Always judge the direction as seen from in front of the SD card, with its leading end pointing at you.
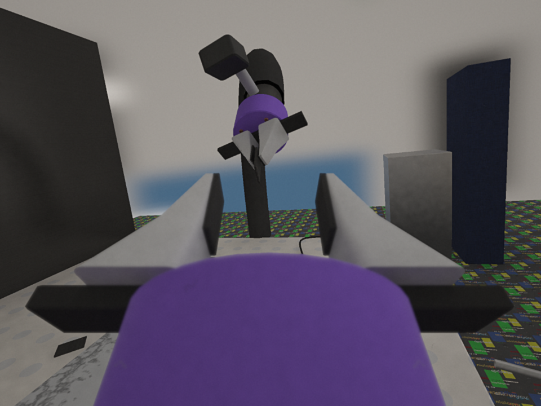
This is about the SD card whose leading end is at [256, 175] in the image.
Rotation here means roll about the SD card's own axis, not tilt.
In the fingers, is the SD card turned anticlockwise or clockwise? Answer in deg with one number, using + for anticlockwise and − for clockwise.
-20.0
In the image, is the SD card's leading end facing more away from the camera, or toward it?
toward
